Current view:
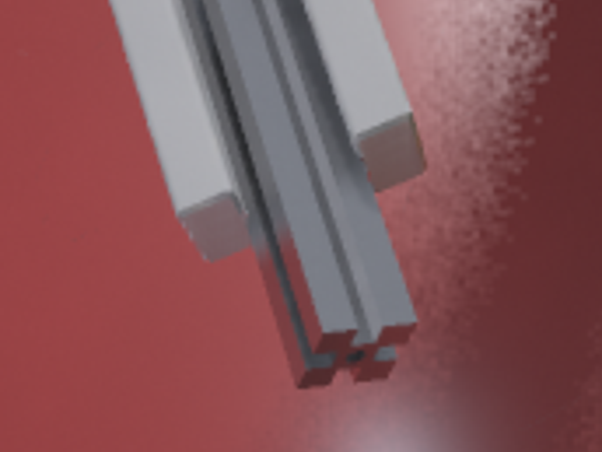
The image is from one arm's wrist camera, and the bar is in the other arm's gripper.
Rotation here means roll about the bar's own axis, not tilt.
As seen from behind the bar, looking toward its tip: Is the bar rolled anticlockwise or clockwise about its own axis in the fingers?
Anticlockwise

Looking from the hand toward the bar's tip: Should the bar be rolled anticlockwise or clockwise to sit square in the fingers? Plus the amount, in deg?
29° clockwise

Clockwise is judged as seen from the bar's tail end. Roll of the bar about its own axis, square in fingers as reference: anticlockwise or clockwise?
Anticlockwise

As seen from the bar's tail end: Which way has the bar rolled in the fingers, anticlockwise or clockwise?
Anticlockwise
